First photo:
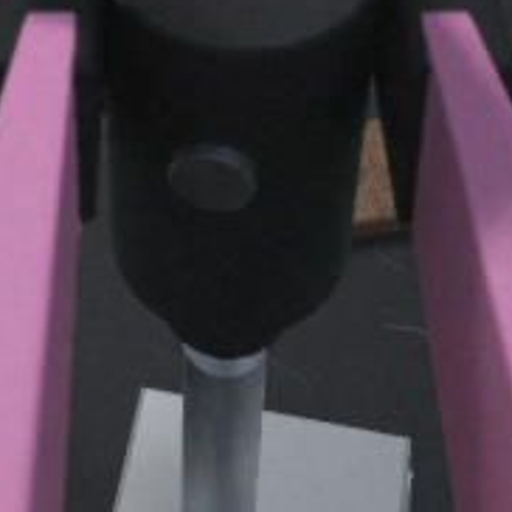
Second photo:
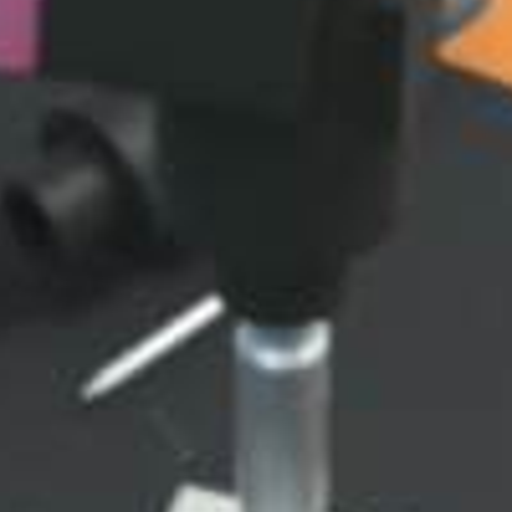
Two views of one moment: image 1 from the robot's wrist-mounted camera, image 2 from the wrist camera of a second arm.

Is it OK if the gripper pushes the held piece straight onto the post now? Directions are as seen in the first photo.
Yes. It's lined up and straight, so slide it straight on.
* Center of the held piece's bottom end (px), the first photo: (226, 299)
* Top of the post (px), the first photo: (225, 331)
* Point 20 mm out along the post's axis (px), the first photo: (229, 234)
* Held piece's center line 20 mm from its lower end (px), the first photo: (231, 198)
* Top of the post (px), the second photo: (282, 327)
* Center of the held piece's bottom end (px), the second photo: (281, 283)
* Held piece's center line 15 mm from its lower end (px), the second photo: (282, 180)
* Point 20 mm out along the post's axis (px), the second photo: (282, 193)
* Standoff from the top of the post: 6.9 mm
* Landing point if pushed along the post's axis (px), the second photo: (281, 327)
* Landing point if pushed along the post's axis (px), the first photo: (225, 331)

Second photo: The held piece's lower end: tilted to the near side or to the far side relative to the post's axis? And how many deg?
0°
